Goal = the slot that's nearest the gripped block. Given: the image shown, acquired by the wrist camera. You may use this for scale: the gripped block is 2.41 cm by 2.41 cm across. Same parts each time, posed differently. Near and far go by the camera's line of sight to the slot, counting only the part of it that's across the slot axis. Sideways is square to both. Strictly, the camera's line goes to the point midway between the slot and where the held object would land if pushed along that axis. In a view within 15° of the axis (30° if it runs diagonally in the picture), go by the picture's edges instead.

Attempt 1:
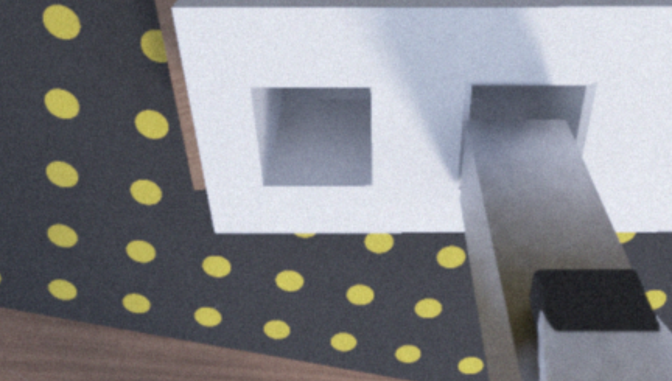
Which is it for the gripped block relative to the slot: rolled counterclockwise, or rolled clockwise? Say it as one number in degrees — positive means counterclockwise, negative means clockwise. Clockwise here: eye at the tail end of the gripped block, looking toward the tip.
0

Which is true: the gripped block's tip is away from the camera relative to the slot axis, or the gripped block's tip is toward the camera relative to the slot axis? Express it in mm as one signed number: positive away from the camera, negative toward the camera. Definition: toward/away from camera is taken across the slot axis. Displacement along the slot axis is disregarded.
3

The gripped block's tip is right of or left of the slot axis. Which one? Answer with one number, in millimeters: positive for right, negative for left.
-5

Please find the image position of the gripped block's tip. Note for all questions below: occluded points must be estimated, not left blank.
(510, 161)

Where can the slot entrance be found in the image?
(523, 138)

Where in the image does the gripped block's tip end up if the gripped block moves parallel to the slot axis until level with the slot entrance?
(508, 153)

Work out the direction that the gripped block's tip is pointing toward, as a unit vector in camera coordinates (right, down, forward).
[-0.02, -0.60, 0.80]

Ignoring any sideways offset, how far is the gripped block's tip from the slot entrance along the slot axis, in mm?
3 mm

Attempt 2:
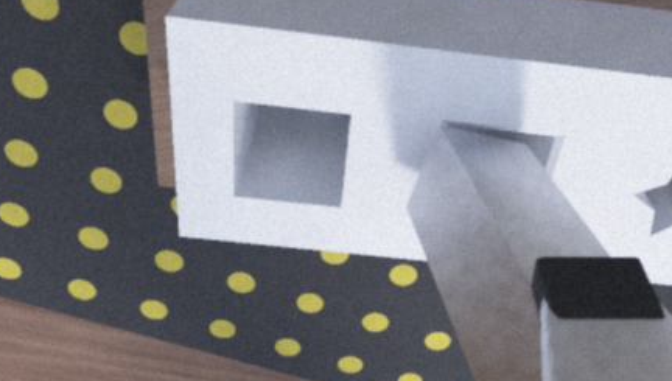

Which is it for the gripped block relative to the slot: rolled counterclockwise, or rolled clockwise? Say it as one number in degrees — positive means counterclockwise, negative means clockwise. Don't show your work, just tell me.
-12

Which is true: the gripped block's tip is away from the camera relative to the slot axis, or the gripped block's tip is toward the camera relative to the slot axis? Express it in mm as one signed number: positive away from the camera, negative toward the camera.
-6

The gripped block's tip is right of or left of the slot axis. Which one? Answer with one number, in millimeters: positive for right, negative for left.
-6

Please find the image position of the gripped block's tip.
(464, 175)

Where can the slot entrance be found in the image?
(490, 179)

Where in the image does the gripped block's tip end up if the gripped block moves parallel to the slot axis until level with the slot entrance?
(463, 164)

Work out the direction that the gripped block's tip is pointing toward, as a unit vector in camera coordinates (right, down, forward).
[-0.20, -0.55, 0.81]

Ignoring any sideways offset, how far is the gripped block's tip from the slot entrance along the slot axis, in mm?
5 mm
